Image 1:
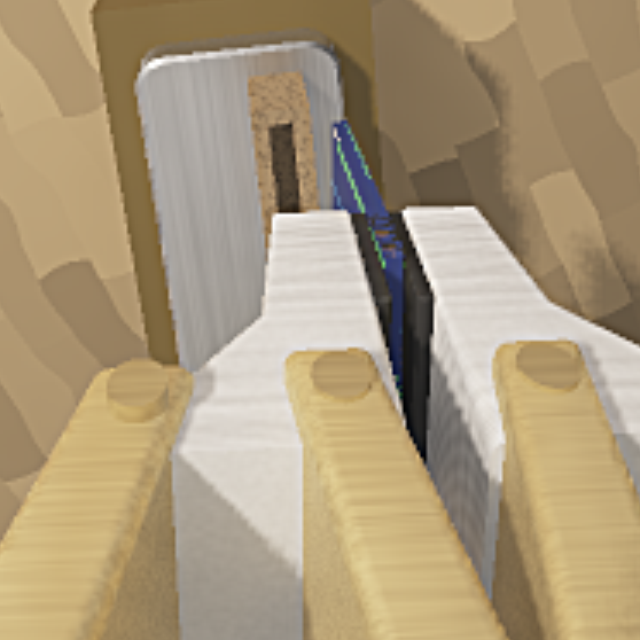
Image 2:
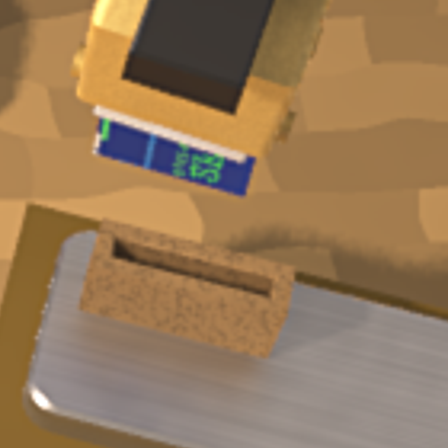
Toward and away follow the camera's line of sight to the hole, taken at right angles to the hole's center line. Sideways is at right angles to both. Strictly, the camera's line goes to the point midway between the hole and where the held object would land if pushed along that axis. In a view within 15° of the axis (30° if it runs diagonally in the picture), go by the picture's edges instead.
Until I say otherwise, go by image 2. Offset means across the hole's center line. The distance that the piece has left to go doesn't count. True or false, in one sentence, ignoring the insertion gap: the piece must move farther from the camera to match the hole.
False, it must not move farther from the camera.
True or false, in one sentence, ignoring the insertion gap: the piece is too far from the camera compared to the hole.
True, it is too far from the camera.
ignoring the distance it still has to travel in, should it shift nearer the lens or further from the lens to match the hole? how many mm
nearer the lens, 5.6 mm
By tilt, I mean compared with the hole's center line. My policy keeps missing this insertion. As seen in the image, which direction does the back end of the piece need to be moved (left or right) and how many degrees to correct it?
Right, 4 degrees
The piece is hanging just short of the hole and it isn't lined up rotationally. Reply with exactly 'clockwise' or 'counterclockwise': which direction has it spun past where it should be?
clockwise
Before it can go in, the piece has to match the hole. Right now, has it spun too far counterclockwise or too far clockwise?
clockwise
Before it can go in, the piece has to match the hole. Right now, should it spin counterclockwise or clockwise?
counterclockwise
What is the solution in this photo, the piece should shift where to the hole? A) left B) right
B
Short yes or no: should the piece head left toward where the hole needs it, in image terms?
No
